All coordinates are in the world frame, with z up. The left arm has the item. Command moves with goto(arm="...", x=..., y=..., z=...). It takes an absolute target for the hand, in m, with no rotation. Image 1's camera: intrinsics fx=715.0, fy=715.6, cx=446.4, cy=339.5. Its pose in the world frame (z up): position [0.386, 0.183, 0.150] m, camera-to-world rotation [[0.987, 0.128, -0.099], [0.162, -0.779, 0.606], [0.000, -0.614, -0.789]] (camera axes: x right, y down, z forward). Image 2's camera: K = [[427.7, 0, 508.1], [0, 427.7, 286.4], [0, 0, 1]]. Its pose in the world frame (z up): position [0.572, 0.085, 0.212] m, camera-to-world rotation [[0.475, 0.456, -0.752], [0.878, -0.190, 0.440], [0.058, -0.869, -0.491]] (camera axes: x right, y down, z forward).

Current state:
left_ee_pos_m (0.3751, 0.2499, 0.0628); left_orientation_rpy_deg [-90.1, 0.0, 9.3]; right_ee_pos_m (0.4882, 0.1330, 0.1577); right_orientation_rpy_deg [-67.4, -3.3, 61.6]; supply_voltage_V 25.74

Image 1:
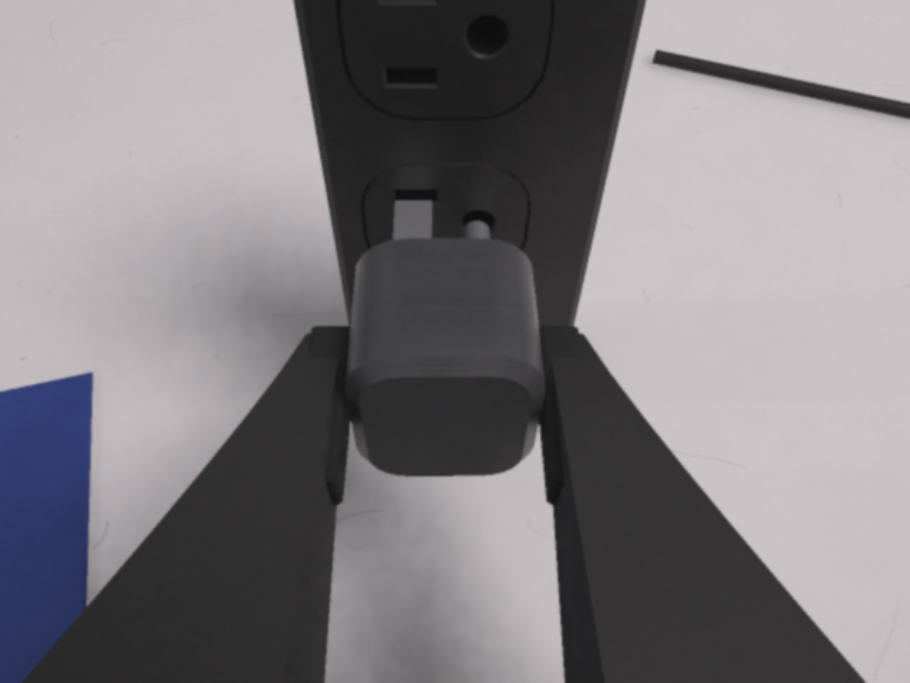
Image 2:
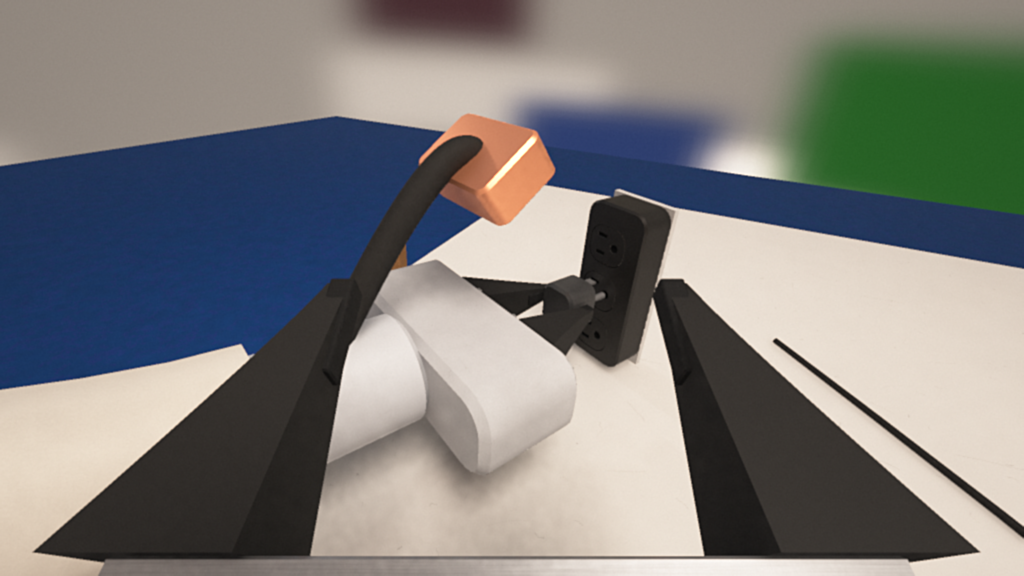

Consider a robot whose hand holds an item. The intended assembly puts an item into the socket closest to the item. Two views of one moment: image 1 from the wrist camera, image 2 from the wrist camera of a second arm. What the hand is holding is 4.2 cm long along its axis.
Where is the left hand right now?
(0.3751, 0.2499, 0.0628)
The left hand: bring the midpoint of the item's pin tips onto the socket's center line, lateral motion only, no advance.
goto(arm="left", x=0.3755, y=0.2500, z=0.0629)
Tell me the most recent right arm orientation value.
[-67.4, -3.3, 61.6]
